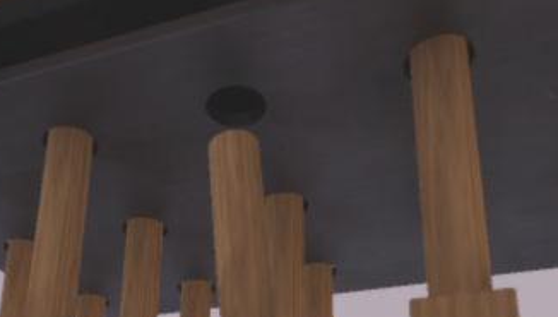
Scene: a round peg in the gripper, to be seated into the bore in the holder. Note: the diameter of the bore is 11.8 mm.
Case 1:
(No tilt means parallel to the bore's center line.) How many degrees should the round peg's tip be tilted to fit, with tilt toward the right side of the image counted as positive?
5.1°

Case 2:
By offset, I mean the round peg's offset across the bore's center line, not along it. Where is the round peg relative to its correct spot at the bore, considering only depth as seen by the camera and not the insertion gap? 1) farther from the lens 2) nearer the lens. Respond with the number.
2
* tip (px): (233, 146)
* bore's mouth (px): (235, 107)
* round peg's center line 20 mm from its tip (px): (241, 241)
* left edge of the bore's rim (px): (205, 106)
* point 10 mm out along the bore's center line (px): (234, 151)
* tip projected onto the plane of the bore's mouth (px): (234, 103)
